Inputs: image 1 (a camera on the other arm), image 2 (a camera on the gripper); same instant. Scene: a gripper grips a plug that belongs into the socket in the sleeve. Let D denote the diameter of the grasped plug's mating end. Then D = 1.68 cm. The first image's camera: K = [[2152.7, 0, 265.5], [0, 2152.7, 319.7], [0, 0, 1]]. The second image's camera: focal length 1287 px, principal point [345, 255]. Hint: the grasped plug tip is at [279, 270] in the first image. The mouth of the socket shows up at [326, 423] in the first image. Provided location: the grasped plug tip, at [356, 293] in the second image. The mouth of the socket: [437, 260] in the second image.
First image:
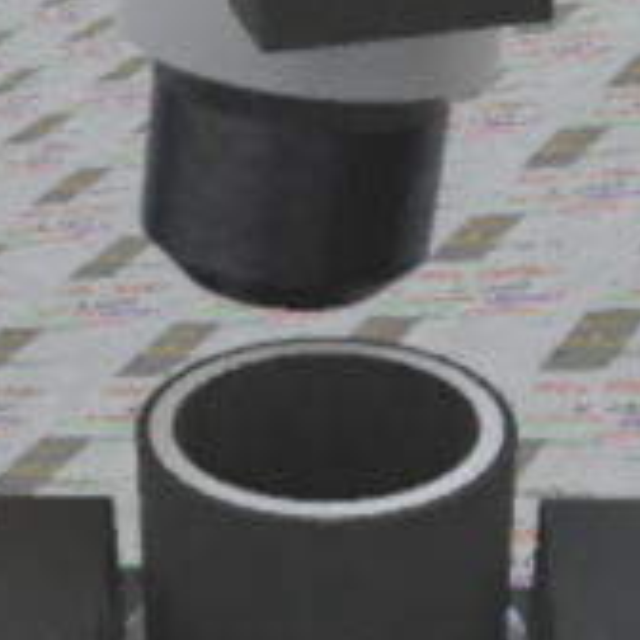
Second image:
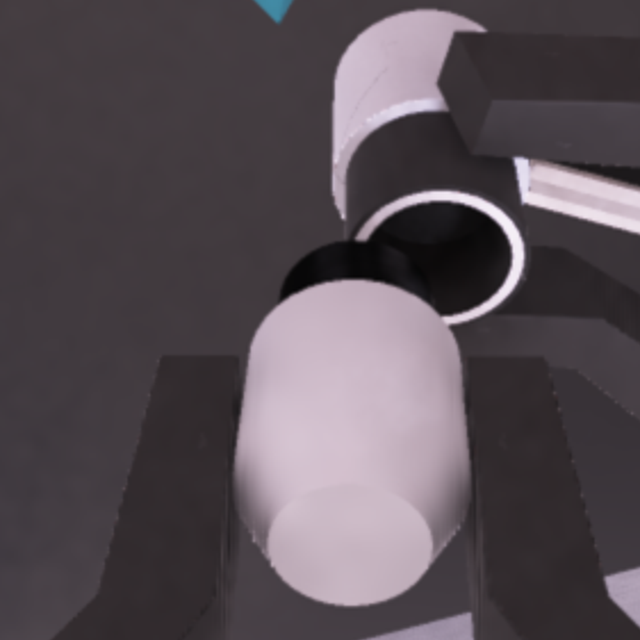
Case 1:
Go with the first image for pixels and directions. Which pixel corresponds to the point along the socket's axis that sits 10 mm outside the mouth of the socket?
[326, 259]

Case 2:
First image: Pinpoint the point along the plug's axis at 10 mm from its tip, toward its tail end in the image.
[300, 106]

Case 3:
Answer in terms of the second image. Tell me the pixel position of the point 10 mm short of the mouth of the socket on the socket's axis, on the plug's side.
[441, 319]

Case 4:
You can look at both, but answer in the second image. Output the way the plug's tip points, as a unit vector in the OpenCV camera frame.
[0.02, -0.52, 0.85]

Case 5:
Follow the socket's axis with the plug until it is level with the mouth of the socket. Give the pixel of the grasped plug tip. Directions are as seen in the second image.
[356, 263]

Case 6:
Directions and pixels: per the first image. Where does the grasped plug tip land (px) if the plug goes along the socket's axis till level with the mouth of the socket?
[280, 350]

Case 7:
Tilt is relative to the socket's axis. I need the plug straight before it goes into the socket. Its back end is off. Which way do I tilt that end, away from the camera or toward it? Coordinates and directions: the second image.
Away from the camera.

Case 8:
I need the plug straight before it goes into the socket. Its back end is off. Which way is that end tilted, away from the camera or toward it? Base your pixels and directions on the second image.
Toward the camera.

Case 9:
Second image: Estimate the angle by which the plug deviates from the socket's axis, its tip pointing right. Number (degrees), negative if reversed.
1

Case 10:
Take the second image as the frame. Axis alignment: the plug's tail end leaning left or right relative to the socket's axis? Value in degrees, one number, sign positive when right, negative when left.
-1

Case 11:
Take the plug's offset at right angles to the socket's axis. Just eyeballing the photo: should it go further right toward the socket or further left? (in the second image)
It should go further right.

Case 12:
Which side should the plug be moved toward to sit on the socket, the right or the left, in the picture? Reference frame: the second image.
right
